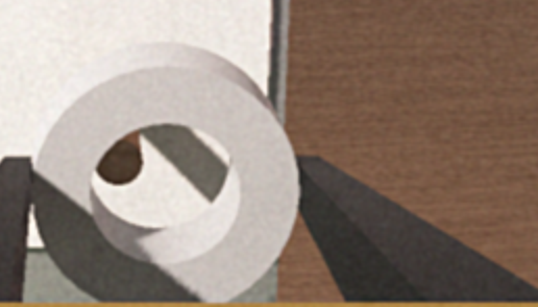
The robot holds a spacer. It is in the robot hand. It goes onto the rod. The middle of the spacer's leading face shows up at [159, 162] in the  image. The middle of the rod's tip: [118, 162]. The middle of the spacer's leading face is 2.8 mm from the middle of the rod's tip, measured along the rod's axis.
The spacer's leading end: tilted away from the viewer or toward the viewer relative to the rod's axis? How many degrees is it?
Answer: 0°
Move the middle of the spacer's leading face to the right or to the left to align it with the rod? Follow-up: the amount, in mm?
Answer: 5.3 mm left
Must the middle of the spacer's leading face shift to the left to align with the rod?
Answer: Yes
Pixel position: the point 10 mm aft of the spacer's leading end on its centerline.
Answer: [164, 192]
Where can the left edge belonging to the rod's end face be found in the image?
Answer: [94, 165]
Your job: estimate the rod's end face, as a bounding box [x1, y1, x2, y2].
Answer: [94, 139, 143, 185]
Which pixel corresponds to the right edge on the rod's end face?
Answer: [143, 159]
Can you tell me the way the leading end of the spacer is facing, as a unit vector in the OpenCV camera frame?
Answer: [0.00, -0.25, 0.97]
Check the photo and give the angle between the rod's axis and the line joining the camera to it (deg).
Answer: 22
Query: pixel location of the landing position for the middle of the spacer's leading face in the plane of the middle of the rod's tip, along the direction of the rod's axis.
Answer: [157, 154]
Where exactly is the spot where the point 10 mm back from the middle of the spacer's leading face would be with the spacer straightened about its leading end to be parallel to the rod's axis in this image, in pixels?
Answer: [164, 192]
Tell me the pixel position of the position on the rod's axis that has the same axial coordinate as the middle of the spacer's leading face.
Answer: [119, 170]
